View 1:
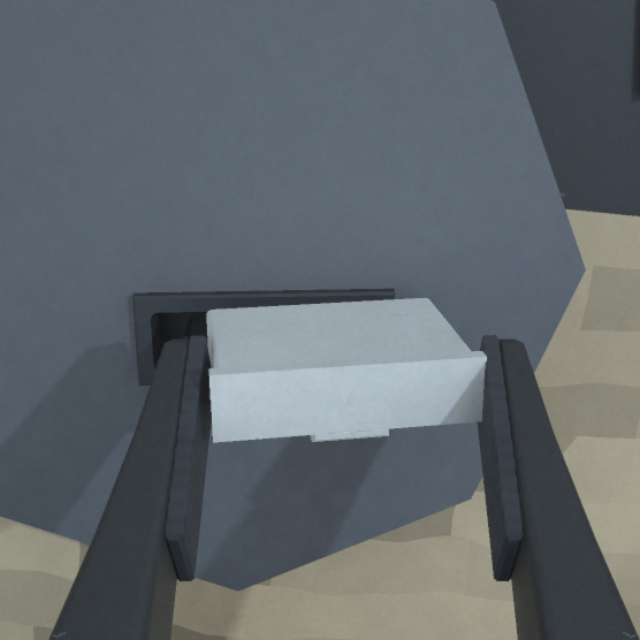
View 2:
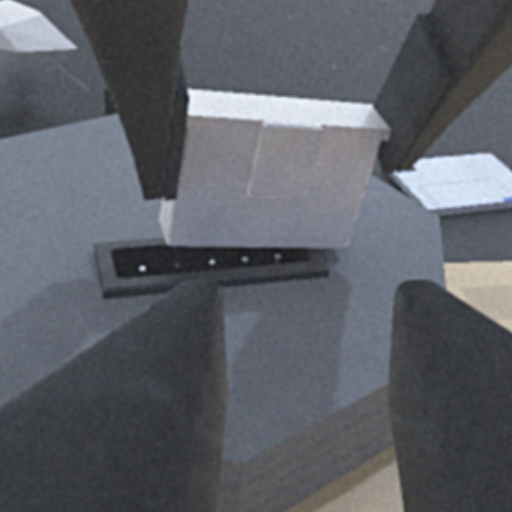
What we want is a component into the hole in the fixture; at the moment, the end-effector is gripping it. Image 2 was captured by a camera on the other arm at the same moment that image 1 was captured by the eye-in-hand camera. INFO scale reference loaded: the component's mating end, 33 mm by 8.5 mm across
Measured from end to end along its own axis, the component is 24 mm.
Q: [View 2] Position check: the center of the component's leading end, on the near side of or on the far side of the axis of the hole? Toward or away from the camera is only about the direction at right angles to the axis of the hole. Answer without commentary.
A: Far side
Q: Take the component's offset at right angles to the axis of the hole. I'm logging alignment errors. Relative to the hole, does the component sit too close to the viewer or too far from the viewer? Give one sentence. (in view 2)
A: It sits too far from the viewer.
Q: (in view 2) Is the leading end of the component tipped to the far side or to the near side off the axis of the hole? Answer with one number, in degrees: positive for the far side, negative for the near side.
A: 0
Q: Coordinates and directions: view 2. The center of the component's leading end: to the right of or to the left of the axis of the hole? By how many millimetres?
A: 7 mm right
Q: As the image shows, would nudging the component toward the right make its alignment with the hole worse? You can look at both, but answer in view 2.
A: Yes
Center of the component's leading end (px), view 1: (320, 330)
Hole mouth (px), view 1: (265, 339)
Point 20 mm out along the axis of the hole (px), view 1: (263, 390)
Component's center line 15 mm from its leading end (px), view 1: (338, 369)
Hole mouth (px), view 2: (212, 254)
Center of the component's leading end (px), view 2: (255, 234)
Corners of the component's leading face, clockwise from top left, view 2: (158, 218), (333, 222), (348, 249), (166, 246)
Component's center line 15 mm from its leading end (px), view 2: (272, 160)
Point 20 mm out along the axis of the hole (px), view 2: (217, 151)
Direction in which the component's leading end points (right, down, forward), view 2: [-0.22, 0.82, 0.53]
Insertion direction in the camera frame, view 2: [-0.10, 0.83, 0.54]
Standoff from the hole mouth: 2 mm
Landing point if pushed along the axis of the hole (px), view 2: (254, 244)
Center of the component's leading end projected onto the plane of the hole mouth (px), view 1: (319, 325)
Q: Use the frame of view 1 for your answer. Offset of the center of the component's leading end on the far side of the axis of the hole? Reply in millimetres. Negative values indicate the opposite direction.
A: -2
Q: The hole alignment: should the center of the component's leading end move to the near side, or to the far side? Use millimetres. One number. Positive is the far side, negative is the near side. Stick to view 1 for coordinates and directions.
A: +2
